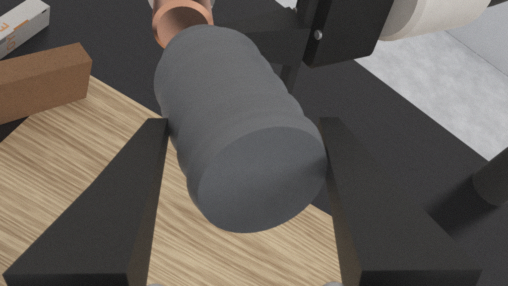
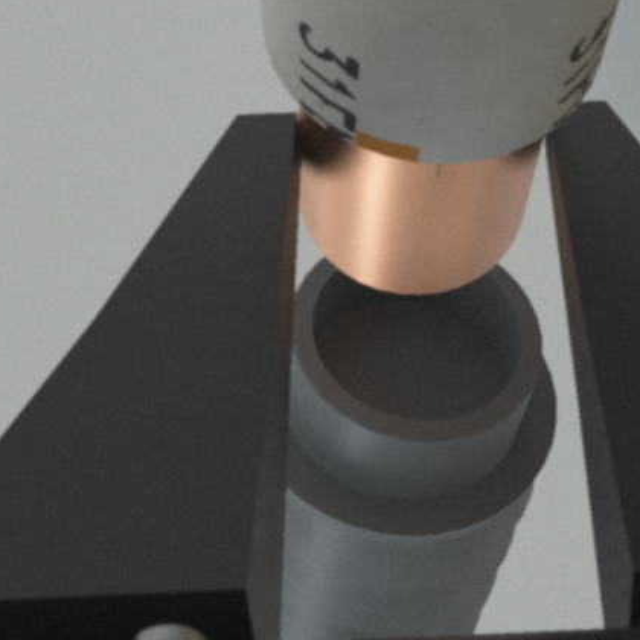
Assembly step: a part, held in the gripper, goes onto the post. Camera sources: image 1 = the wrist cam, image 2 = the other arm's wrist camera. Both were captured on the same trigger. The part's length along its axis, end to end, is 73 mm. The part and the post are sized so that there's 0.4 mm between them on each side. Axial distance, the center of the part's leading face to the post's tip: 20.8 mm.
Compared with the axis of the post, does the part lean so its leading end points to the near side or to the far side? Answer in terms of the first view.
far side
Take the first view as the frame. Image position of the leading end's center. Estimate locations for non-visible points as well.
[201, 62]
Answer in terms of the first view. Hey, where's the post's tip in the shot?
[183, 30]
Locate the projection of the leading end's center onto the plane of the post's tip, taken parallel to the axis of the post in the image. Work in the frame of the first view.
[198, 35]
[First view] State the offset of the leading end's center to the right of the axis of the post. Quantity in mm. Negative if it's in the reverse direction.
+6.2
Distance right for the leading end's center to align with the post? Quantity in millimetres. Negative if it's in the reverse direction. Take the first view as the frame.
-6.2
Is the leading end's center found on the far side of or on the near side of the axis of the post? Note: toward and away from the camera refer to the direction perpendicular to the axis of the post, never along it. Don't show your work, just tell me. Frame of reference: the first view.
far side
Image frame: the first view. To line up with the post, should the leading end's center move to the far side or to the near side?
near side
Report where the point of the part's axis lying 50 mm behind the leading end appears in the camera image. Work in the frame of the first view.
[240, 136]
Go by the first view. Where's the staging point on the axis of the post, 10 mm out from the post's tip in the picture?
[183, 42]
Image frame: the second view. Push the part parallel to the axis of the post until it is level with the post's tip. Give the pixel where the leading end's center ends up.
[429, 252]
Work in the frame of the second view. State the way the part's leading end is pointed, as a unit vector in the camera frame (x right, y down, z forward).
[0.17, -0.63, -0.76]
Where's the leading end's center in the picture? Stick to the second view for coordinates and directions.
[417, 329]
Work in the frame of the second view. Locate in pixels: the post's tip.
[411, 200]
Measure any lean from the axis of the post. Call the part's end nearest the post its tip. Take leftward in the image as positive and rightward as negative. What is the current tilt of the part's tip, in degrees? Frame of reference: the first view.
11°
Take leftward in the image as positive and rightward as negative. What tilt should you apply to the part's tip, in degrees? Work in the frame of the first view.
-11°
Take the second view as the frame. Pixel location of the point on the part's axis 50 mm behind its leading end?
[367, 523]
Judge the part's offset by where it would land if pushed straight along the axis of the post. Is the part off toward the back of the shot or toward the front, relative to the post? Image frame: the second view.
Toward the front
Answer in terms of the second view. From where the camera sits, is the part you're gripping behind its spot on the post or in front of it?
In front
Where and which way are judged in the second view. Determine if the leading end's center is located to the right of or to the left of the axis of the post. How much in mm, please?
right, 2.8 mm
